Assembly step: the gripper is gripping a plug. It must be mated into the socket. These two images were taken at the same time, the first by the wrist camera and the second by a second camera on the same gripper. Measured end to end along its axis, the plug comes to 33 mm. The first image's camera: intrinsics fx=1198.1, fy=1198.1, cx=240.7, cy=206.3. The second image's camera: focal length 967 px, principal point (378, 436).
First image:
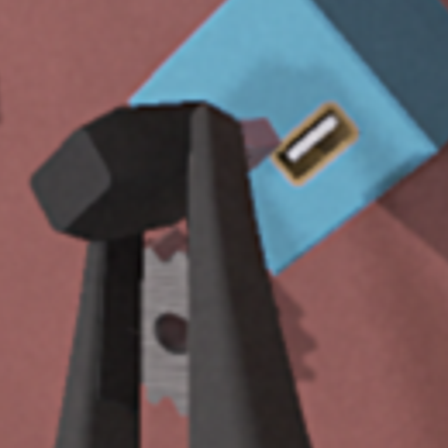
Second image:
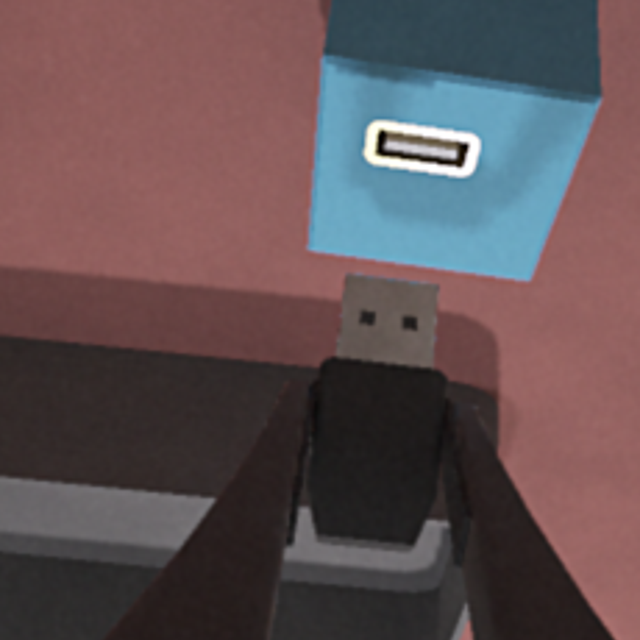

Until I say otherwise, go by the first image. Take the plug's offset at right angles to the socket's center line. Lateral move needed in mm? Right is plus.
1.7 mm
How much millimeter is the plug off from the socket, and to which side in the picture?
1.7 mm to the left
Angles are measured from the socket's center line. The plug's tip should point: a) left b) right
a
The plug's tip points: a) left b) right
b
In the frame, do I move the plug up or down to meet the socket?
down
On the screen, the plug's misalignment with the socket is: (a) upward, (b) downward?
(a) upward
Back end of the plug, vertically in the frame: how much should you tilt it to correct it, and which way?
11°, down
